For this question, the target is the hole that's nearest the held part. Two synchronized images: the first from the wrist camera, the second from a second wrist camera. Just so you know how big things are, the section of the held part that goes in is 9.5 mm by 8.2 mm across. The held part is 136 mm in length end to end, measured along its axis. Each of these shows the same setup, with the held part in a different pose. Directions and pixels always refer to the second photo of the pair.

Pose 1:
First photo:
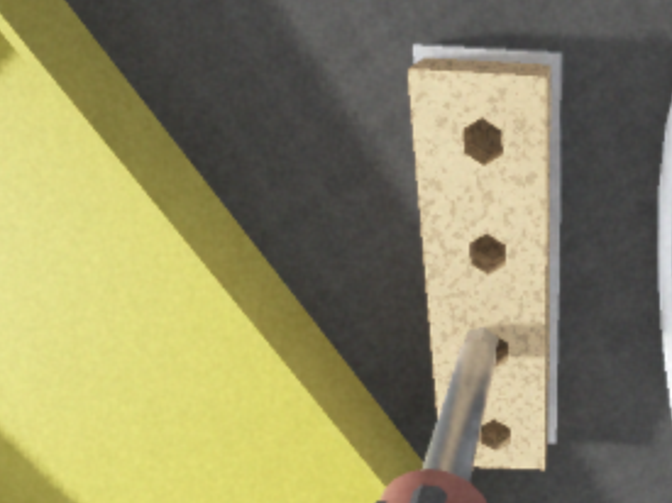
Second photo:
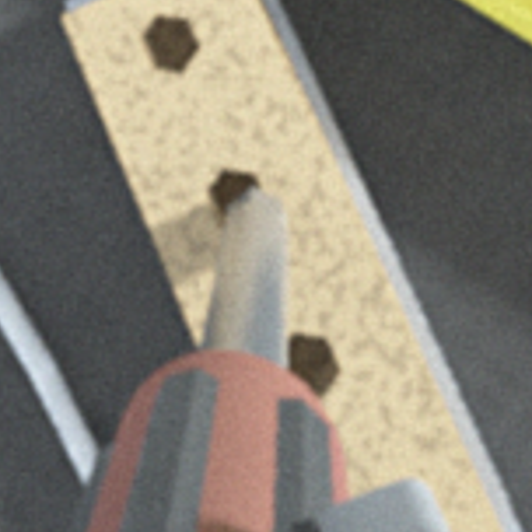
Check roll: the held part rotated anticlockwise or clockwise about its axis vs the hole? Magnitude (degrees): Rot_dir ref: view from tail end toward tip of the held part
Clockwise, 14°

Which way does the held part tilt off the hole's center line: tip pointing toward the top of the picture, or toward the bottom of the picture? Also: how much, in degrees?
Up, 2°

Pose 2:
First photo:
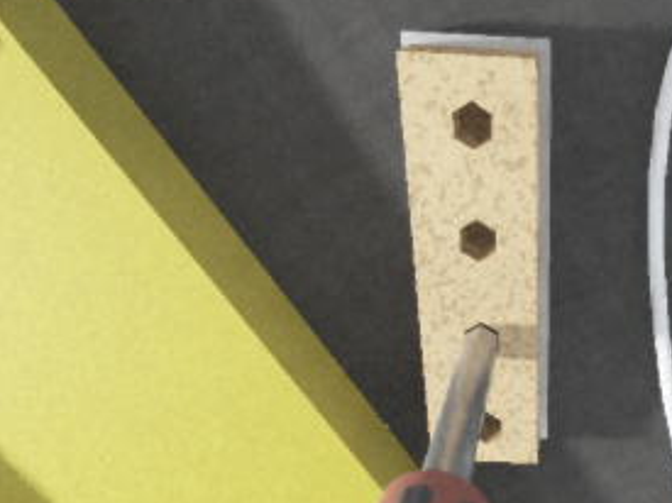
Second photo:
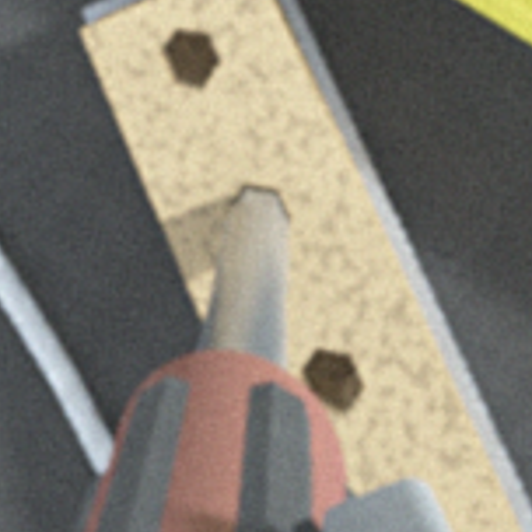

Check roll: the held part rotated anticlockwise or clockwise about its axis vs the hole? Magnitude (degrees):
0°

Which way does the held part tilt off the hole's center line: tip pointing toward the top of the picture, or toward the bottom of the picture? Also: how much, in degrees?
0°
